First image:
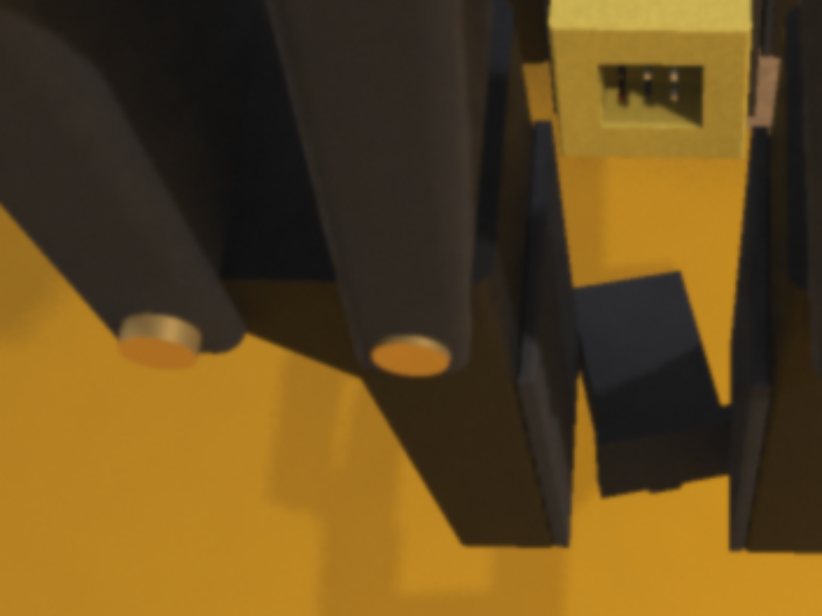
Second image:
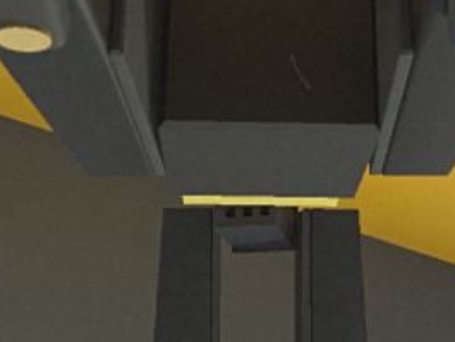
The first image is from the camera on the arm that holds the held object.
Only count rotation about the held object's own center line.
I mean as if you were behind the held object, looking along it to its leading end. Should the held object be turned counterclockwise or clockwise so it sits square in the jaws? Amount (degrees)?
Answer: 0°
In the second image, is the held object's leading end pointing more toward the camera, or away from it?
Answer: Toward
